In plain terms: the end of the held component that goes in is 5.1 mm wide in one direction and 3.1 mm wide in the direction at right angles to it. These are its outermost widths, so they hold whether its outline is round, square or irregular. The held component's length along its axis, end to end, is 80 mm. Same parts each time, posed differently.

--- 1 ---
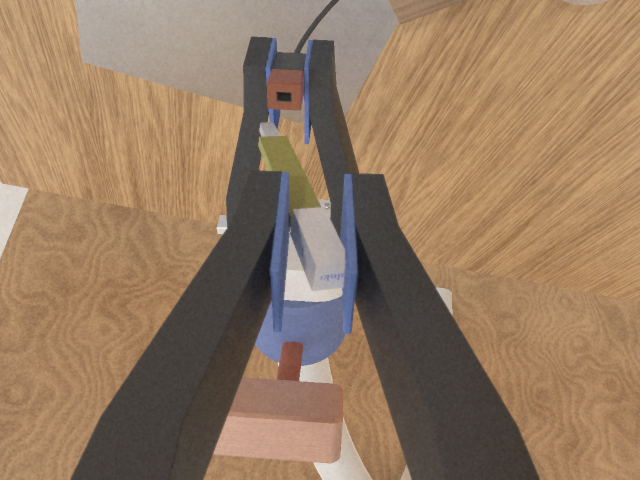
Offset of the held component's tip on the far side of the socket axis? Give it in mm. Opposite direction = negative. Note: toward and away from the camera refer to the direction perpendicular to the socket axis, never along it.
+1.7
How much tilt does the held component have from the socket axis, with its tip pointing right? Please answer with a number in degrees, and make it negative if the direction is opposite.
-19
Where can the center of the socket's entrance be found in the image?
(284, 96)
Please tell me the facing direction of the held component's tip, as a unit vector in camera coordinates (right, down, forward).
[-0.28, -0.64, 0.72]

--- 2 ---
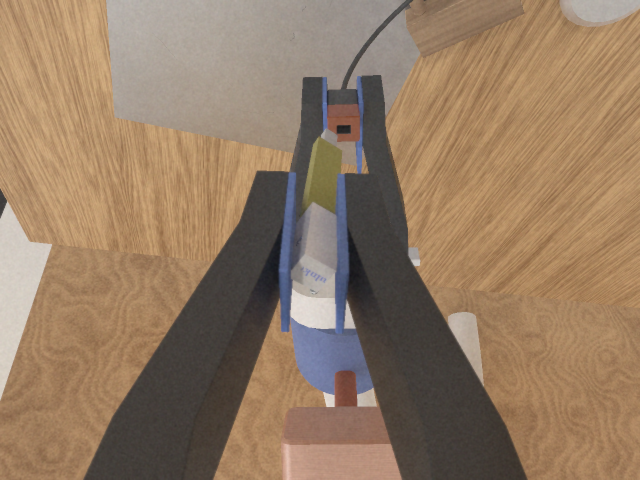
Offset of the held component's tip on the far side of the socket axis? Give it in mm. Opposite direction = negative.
-9.7
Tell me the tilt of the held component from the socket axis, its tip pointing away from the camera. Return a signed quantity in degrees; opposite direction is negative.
0
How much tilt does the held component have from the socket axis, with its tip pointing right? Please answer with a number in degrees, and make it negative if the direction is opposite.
+3
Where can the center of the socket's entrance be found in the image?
(343, 129)
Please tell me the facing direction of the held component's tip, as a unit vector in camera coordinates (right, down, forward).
[0.07, -0.60, 0.80]

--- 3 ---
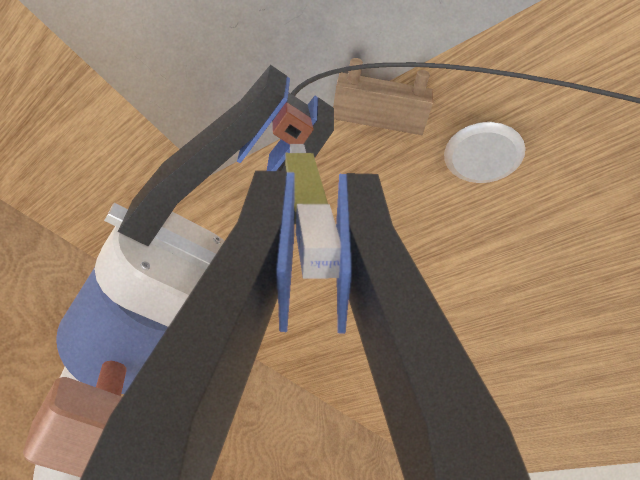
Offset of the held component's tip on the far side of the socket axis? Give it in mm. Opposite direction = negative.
-3.1
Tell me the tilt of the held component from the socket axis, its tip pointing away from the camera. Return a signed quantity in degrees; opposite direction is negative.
+2
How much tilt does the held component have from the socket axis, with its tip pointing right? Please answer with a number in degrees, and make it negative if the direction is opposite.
-2
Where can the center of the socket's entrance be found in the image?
(293, 131)
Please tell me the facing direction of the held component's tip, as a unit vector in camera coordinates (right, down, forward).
[-0.12, -0.51, 0.85]
